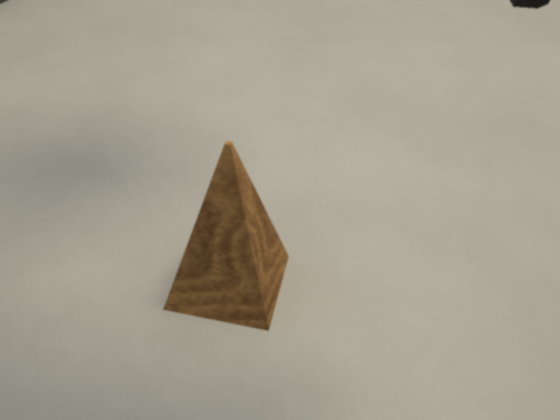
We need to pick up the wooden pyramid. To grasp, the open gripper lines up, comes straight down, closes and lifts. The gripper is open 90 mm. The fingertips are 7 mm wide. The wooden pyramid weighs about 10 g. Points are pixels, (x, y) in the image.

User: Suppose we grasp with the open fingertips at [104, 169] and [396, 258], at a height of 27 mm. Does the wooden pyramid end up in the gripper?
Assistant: Yes
